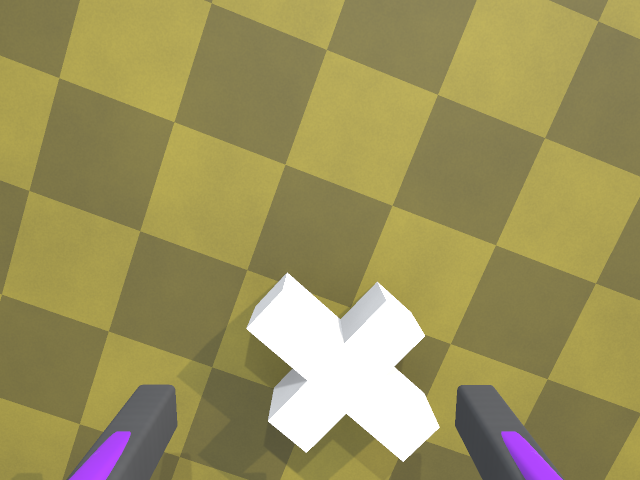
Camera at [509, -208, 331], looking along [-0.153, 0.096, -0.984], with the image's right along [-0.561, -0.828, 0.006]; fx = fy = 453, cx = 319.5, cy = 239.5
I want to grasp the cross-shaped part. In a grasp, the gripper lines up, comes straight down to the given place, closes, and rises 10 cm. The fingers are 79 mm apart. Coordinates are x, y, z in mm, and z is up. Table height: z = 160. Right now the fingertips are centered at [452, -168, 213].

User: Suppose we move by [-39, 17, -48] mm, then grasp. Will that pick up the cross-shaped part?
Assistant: No.

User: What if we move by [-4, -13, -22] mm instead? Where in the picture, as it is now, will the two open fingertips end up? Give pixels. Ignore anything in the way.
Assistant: [234, 359] and [474, 359]

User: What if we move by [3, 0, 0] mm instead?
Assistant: [171, 399] and [450, 399]

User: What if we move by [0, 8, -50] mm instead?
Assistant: [199, 348] and [400, 348]

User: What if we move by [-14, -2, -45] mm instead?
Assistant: [237, 368] and [442, 368]

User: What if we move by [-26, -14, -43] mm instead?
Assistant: [281, 376] and [487, 376]
